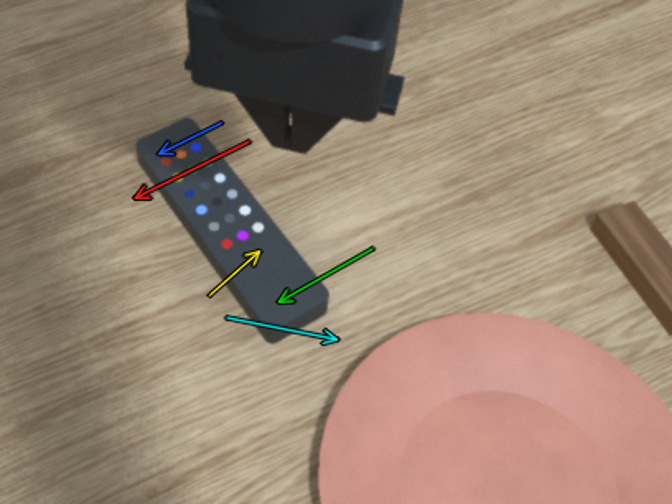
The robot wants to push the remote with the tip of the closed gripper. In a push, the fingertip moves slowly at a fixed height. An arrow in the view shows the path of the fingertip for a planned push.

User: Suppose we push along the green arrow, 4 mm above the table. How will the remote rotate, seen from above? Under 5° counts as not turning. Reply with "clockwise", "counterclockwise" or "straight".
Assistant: clockwise
